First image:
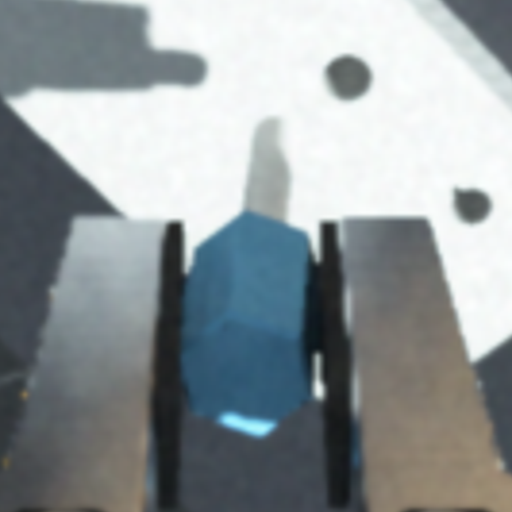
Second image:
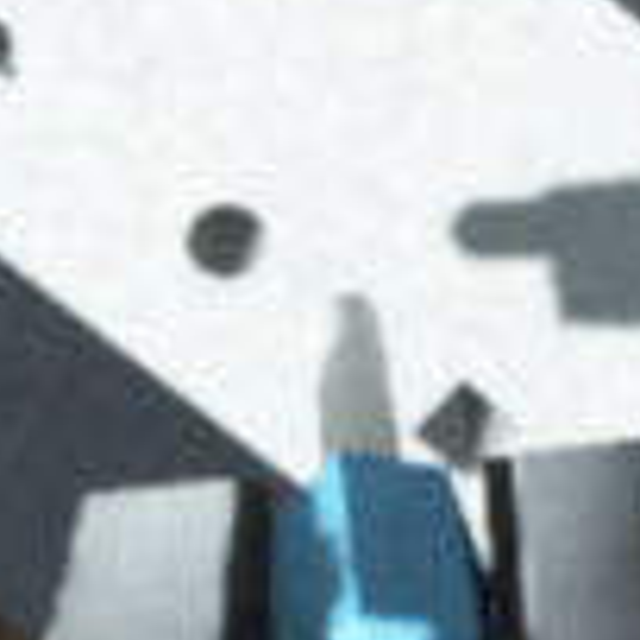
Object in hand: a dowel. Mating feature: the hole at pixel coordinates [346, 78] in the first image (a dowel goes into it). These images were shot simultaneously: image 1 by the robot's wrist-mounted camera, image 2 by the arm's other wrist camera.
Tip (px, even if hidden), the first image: (275, 133)
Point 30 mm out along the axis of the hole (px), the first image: (362, 222)
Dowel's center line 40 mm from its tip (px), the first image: (246, 361)
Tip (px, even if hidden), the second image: (343, 320)
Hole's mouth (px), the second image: (227, 242)
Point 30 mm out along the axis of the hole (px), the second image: (204, 480)
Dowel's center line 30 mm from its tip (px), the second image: (380, 585)
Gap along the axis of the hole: 12.5 mm
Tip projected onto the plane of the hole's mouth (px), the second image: (345, 230)
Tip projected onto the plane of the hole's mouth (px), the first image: (273, 78)
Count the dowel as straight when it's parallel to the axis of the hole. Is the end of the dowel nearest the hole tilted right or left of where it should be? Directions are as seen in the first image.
right
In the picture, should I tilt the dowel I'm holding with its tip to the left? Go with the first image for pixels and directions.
Yes
